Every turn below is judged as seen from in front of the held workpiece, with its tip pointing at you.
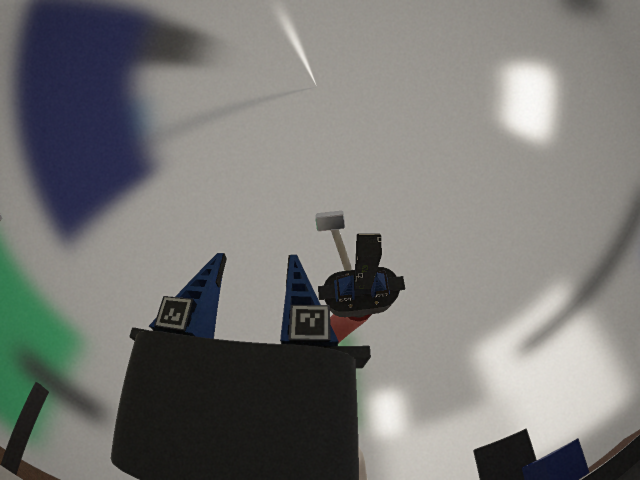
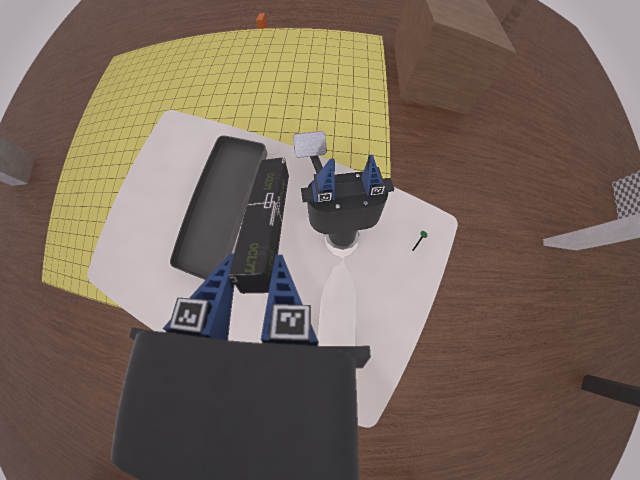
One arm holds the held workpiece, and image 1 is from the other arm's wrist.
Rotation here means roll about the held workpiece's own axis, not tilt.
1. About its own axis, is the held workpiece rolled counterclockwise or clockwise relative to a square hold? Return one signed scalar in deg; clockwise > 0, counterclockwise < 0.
8
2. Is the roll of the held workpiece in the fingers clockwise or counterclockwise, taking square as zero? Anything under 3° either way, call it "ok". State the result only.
clockwise
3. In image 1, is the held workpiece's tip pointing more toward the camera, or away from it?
toward
